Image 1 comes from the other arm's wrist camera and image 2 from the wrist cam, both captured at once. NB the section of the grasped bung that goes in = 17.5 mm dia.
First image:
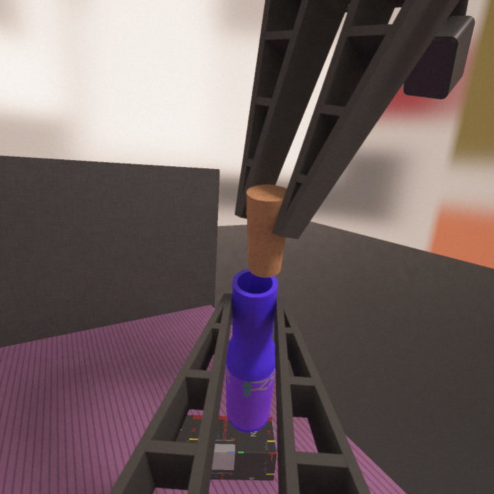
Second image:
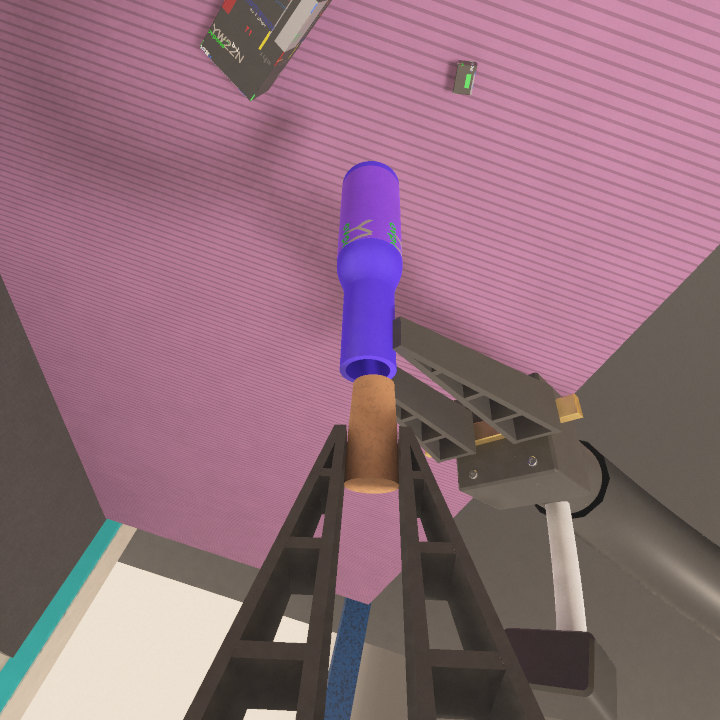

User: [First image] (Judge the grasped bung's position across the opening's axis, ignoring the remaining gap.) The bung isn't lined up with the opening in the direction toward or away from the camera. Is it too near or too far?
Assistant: Too far

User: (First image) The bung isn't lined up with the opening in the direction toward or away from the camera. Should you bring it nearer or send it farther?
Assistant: Nearer

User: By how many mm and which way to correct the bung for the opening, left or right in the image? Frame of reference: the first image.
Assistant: 4 mm left

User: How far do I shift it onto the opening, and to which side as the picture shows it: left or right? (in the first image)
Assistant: 4 mm to the left
